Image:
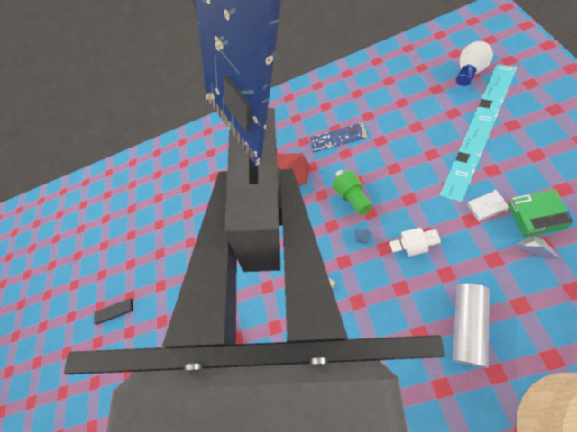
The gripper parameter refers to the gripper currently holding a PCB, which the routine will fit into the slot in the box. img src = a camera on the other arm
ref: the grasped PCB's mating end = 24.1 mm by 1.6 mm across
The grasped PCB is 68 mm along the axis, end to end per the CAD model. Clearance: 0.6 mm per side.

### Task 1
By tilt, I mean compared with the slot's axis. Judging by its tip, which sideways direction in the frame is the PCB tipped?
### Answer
Left

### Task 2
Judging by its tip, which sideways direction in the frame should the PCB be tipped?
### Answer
Right

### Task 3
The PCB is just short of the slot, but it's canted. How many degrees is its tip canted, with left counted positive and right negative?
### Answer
+8°

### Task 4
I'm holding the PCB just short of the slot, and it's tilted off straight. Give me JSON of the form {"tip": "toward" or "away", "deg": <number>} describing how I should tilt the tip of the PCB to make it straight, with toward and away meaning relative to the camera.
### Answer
{"tip": "toward", "deg": 2}

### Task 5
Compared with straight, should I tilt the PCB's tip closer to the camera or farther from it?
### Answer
Closer to the camera.

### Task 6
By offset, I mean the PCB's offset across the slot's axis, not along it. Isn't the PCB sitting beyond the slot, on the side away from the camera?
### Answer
No

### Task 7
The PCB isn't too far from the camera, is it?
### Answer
No, it isn't.

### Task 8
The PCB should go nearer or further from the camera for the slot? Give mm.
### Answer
Further, 5.1 mm.

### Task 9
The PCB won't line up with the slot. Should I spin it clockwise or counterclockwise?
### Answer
Spin it 33° clockwise.

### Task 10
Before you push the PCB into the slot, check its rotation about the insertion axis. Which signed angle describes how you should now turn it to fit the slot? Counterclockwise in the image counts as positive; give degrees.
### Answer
-33°

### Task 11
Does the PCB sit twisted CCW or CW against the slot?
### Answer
It sits twisted 33° CCW.

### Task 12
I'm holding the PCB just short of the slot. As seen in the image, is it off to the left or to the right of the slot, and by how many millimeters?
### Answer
To the left, 4.7 mm

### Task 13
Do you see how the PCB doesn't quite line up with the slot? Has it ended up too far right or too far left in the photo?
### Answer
It's ended up too far left.

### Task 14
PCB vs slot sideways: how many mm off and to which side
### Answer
4.7 mm, left
